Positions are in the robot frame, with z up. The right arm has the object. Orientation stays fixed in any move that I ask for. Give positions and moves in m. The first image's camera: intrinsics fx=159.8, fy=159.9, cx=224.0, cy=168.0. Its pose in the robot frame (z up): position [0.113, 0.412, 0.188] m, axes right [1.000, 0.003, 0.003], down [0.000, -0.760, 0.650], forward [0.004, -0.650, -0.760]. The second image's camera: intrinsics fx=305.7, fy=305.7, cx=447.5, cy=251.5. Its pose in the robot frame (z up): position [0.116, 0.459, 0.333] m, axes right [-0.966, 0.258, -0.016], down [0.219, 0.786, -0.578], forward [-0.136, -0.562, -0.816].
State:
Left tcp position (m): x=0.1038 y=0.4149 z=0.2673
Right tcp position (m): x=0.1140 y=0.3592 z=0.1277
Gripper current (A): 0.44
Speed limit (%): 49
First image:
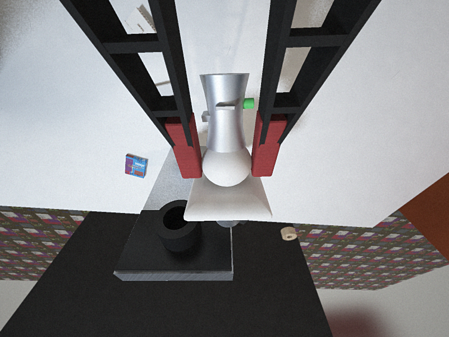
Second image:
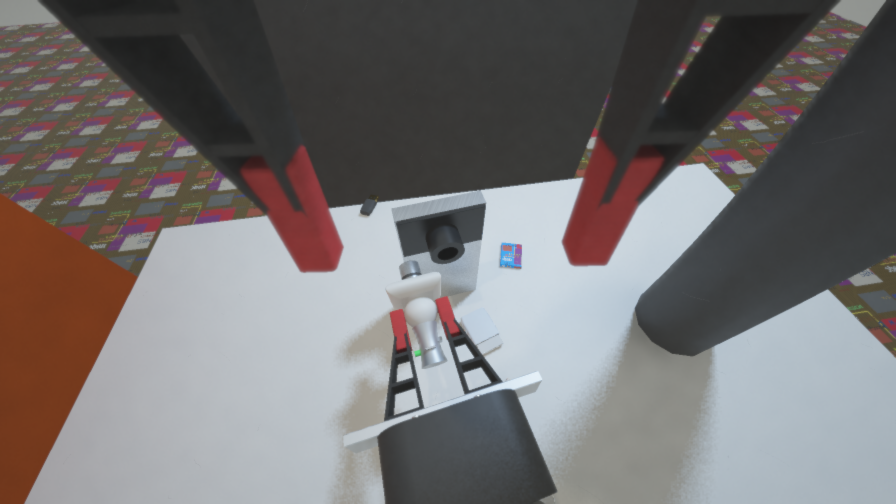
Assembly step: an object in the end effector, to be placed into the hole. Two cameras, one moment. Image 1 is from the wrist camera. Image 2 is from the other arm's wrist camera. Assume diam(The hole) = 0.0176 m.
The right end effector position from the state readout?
x=0.1140 y=0.3592 z=0.1277

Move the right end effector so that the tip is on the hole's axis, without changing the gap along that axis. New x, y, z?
x=0.0809 y=0.3592 z=0.1251
